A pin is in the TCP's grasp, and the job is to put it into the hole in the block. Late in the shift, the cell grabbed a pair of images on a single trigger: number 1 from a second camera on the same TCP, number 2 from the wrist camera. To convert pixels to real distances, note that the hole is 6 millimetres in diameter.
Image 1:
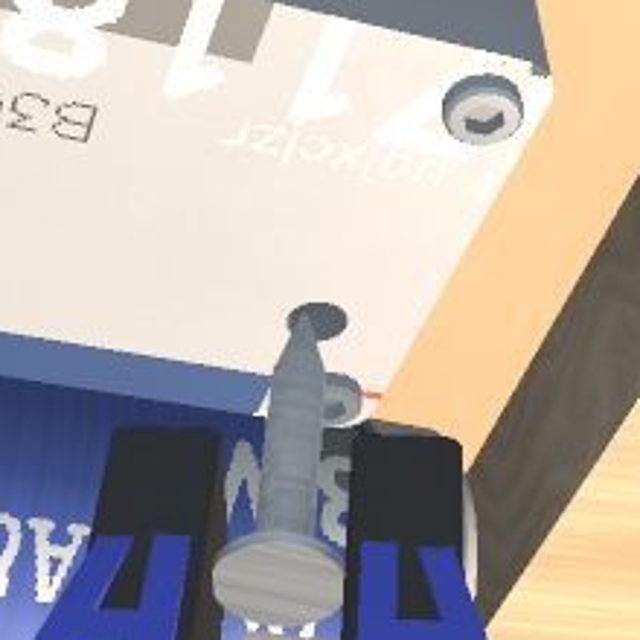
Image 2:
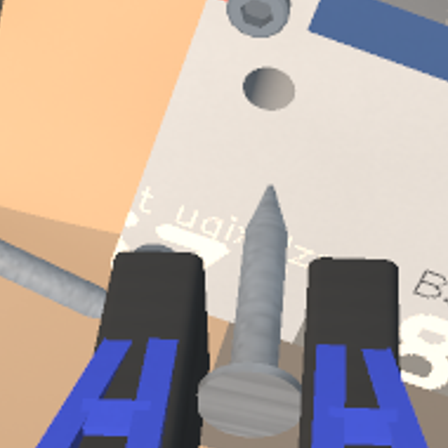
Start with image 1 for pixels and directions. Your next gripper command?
Tilt the pin's back end 5° right and 6° to the far side, pivoting on its tip. Move the pin 1 mm right and 9 mm to the far side. Then push it straight in.

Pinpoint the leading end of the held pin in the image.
(304, 316)

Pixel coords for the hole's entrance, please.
(317, 321)

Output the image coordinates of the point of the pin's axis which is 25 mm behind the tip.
(282, 554)

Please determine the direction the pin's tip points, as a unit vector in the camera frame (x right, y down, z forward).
[0.02, -0.58, 0.81]

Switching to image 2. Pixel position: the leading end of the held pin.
(270, 186)

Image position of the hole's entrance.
(269, 89)

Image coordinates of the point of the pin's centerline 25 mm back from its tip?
(252, 380)

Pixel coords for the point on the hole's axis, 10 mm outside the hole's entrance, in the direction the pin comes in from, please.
(254, 144)

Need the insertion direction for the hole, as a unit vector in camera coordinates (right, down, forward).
[0.10, -0.49, 0.87]

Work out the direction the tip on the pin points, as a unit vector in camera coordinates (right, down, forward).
[0.02, -0.58, 0.81]

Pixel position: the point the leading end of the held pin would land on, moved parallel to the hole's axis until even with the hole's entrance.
(279, 150)

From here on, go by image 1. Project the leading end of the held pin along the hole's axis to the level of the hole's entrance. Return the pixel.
(303, 262)

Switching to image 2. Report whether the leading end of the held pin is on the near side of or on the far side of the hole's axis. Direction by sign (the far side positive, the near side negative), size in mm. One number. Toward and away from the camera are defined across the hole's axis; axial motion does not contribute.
8

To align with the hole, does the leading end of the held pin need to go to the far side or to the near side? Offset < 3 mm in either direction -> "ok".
near side

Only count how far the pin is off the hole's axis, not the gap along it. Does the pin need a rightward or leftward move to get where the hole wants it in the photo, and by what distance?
Leftward, 3 mm
